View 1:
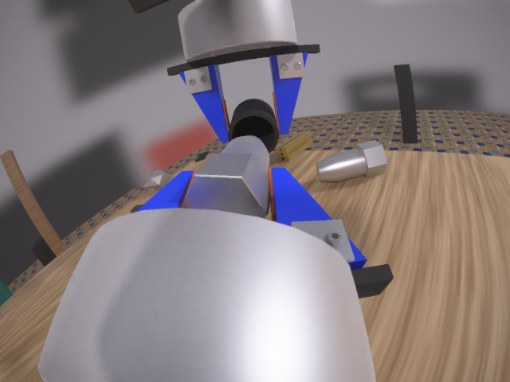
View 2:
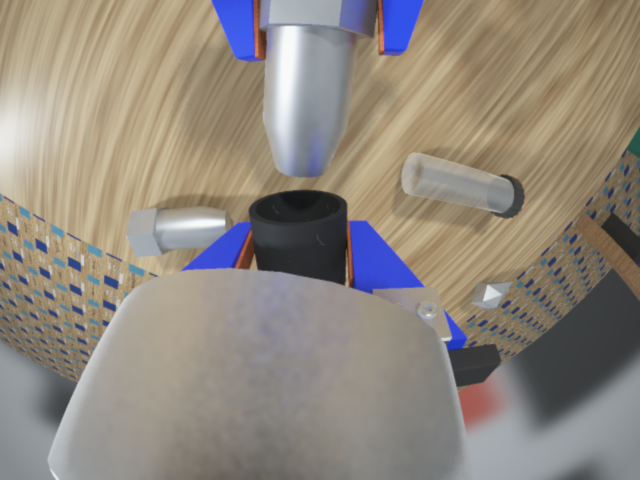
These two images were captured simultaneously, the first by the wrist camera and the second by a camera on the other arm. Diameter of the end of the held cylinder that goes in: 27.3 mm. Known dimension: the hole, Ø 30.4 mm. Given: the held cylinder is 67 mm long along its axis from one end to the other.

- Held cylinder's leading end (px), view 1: (250, 148)
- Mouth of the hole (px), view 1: (253, 136)
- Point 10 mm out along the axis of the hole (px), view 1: (253, 143)
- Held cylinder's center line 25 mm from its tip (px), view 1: (243, 164)
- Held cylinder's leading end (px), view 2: (301, 167)
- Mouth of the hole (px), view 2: (297, 204)
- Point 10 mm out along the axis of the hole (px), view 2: (296, 177)
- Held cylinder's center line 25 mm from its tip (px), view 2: (307, 95)
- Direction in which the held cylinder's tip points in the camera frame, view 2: [-0.10, 0.81, 0.58]
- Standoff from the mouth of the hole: 13.1 mm
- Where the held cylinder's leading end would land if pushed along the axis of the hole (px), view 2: (303, 202)
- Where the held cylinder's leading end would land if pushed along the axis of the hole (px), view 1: (251, 139)
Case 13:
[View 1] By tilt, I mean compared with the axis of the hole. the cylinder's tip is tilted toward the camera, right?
no
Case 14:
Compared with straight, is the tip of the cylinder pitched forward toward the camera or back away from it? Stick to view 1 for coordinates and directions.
The tip is pitched back away from the camera.
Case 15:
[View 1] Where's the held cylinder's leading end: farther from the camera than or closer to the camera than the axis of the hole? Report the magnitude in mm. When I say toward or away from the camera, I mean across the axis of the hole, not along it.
2.4 mm farther
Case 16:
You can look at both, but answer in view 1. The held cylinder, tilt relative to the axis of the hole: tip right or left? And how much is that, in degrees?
9° right
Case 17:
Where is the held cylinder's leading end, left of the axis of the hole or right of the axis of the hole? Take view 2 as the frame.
Right
